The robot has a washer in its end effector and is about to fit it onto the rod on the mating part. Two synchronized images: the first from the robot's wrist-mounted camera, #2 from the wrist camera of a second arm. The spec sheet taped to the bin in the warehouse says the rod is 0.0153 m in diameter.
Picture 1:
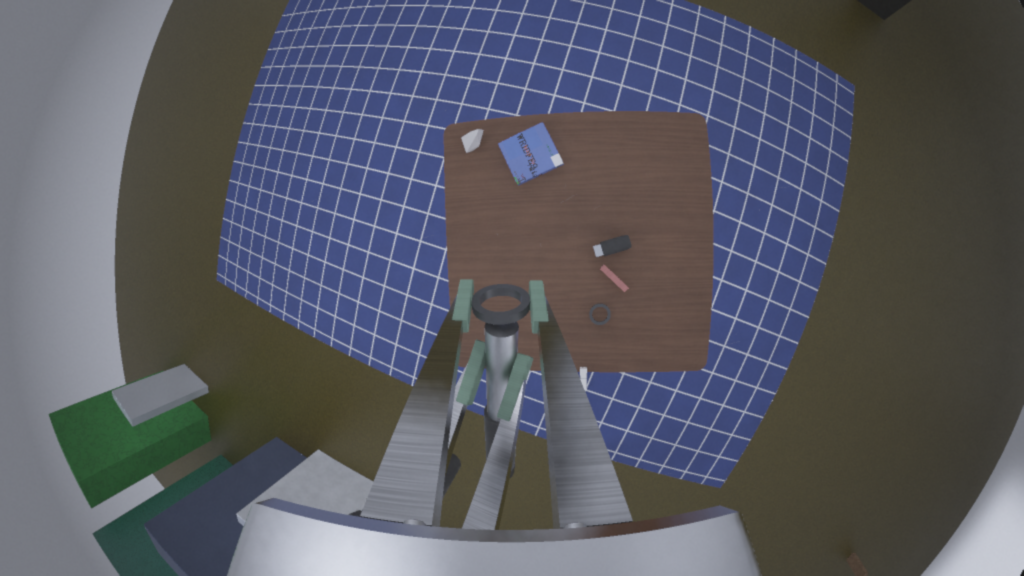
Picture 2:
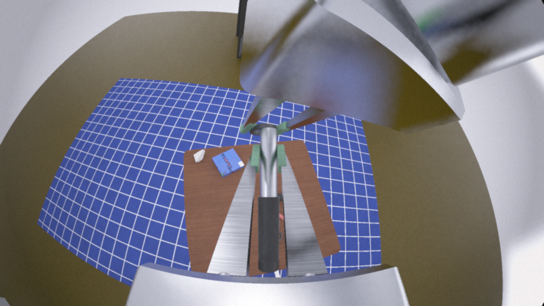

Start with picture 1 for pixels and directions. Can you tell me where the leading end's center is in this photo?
x=501, y=307

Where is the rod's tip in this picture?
x=501, y=326

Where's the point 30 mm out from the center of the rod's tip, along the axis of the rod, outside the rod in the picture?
x=502, y=267

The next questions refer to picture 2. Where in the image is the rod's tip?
x=268, y=129

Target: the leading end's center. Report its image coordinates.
x=263, y=132

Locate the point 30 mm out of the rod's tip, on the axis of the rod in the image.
x=268, y=100

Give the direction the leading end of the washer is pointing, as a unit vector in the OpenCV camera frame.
[0.06, 0.99, -0.16]

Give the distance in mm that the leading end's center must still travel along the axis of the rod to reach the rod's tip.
1.1 mm

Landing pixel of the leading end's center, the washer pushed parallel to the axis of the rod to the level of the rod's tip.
x=263, y=133

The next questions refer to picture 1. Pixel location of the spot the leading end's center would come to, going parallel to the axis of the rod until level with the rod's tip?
x=501, y=309

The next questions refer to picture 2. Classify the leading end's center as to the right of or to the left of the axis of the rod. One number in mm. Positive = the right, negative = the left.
-5.4

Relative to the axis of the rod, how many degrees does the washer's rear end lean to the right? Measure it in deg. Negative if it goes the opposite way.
-3

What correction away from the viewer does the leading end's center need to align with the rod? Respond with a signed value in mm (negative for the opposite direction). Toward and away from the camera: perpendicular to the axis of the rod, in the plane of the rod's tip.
-11.7

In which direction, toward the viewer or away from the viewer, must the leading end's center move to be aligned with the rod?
Toward
